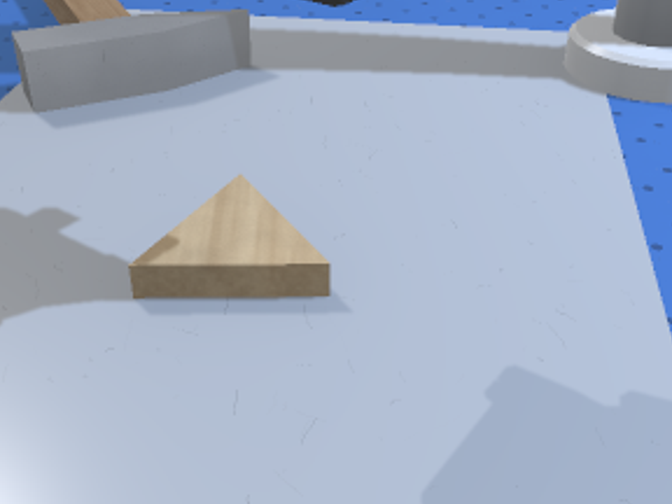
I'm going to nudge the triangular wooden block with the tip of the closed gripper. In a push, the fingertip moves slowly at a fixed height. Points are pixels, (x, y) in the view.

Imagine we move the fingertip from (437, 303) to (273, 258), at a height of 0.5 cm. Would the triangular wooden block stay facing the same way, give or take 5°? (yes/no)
no
